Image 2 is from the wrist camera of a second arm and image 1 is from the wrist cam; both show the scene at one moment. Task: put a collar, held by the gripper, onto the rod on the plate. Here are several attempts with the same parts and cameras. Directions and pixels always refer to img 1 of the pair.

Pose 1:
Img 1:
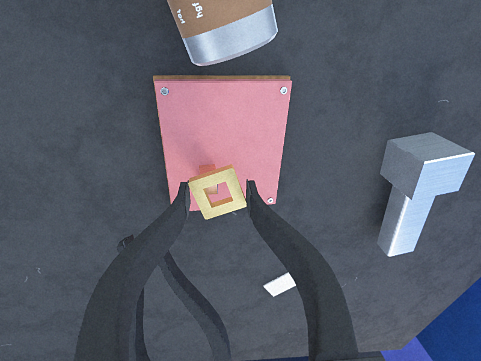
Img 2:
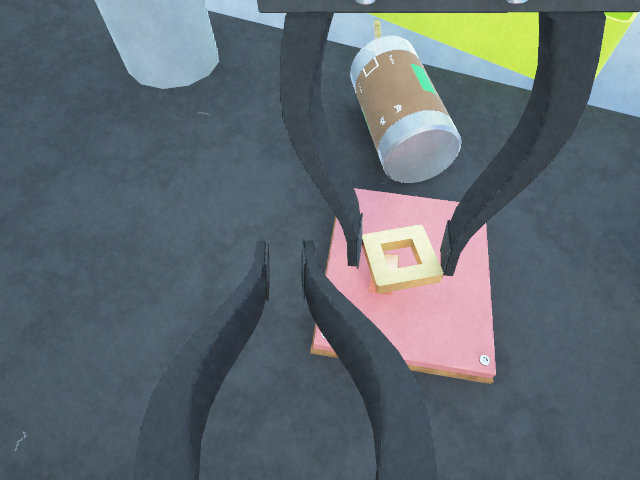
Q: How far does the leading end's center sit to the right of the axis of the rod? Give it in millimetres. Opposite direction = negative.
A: 5.6
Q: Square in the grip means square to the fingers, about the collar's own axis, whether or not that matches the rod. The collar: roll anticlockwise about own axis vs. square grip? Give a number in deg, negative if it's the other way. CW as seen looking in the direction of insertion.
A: 19
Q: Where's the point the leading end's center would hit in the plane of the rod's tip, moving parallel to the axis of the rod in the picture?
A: [217, 187]
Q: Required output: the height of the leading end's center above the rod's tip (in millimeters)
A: 2.8 mm

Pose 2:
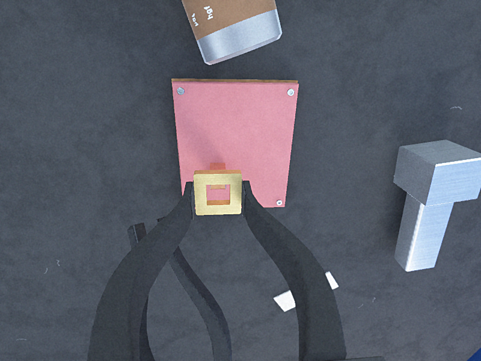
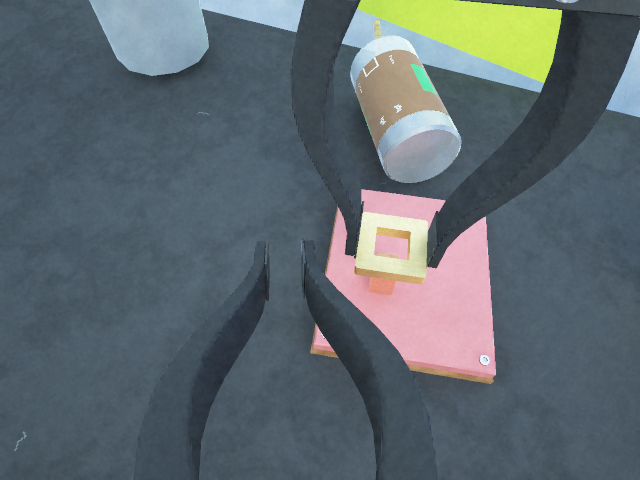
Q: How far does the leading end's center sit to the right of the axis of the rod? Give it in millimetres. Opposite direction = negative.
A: 0.0
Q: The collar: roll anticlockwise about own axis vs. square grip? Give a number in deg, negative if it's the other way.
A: 0
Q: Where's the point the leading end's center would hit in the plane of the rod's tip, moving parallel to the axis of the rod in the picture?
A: [218, 182]
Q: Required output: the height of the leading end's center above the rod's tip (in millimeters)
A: 11.1 mm
